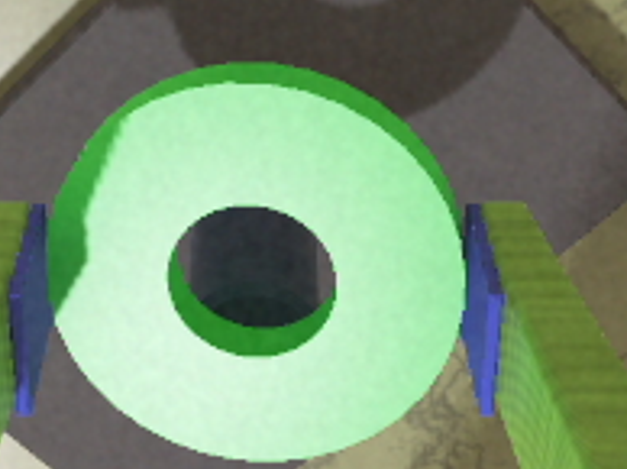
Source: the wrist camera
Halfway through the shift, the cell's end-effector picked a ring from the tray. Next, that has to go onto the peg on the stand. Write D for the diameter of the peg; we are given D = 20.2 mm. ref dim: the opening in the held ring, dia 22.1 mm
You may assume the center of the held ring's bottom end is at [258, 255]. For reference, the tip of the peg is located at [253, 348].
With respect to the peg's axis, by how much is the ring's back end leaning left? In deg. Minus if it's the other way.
7
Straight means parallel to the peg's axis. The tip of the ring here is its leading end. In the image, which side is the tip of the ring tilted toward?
Right
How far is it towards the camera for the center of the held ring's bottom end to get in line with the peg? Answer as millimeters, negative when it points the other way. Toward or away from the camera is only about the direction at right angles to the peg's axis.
-17.7
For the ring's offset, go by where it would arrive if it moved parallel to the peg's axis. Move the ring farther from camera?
Yes
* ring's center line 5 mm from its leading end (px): [254, 272]
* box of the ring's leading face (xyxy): [59, 63, 463, 428]
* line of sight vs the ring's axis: 27°
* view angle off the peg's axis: 31°
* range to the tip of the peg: 21.3 cm
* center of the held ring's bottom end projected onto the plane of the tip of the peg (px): [258, 237]
